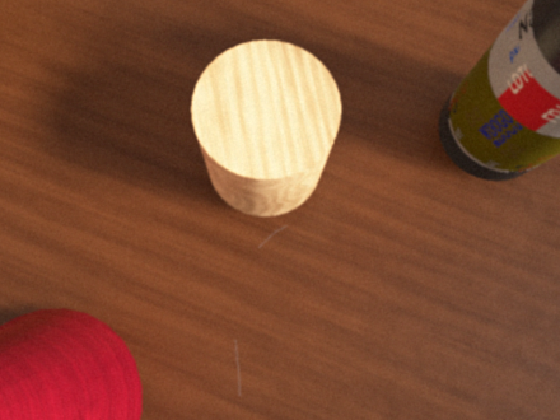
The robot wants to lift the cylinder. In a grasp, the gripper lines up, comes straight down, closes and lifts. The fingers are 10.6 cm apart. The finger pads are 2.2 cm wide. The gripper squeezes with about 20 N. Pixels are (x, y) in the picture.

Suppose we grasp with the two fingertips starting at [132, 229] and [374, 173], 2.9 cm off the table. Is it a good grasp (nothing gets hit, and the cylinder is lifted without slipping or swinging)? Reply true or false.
false
